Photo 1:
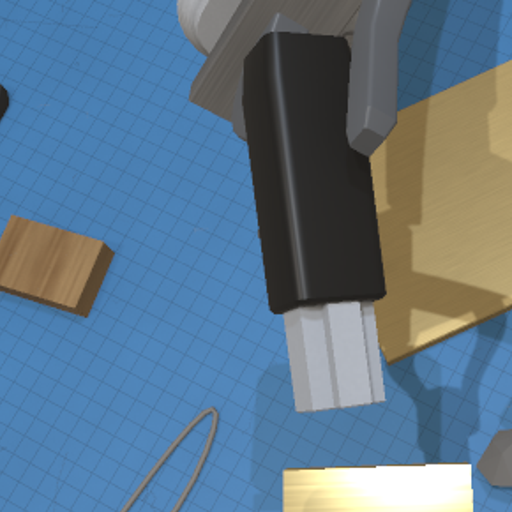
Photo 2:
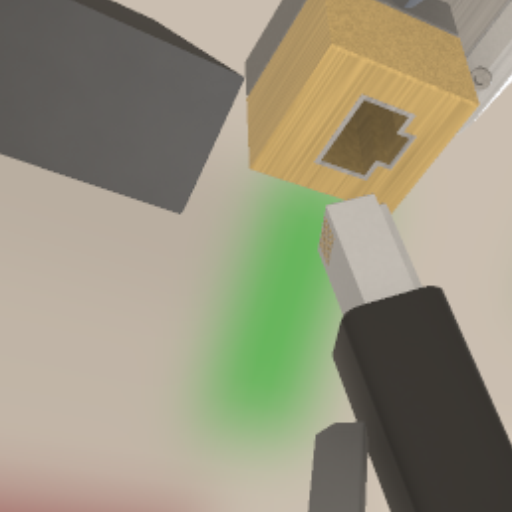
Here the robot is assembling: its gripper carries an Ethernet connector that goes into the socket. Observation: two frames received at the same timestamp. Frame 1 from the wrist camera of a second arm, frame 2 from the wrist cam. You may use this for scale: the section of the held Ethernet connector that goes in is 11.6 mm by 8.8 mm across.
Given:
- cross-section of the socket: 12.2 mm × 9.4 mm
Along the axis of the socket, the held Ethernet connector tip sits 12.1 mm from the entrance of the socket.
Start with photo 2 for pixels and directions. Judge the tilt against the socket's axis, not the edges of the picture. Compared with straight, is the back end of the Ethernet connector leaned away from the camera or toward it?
Away from the camera

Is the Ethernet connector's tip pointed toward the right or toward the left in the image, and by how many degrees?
Toward the left, 13°

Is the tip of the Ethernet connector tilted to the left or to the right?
The tip is tilted to the left.

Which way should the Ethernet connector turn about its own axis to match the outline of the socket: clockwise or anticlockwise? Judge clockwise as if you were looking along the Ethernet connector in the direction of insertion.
clockwise

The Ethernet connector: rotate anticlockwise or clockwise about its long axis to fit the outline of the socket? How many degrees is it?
26 degrees clockwise
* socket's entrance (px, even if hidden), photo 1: (377, 484)
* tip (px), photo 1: (340, 407)
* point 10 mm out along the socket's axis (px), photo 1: (375, 416)
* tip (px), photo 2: (344, 221)
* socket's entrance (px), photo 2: (364, 139)
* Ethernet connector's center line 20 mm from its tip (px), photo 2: (399, 354)
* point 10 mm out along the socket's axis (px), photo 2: (372, 189)
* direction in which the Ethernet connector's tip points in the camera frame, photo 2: [-0.38, -0.82, 0.43]
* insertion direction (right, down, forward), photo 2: [-0.16, -0.71, 0.69]
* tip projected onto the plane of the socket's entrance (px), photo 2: (336, 159)
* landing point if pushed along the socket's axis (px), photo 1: (342, 488)

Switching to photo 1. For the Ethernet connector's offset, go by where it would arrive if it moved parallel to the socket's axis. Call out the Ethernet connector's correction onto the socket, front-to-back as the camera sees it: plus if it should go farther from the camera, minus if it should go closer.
-2 mm

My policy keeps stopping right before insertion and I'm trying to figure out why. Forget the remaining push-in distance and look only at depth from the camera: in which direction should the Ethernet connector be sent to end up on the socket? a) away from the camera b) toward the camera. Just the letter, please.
b

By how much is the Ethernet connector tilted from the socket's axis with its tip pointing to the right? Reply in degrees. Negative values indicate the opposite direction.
6
